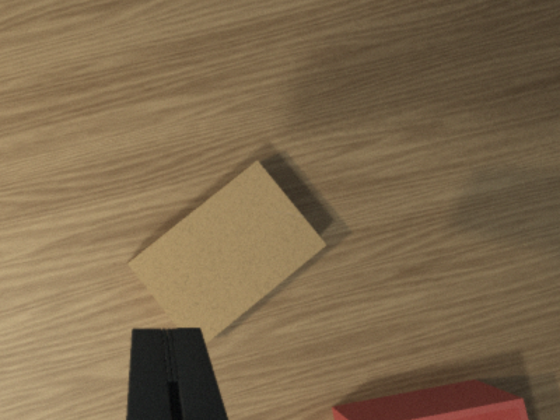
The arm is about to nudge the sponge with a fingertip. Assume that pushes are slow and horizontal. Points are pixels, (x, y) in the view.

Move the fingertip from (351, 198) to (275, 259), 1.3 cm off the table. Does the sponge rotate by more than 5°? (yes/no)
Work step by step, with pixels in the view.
In the view, it goes mostly left.
The center of mass is at (223, 253).
The push's line passes below the center of mass.
Pushing left, below the center of mass, turns it clockwise.
Answer: yes
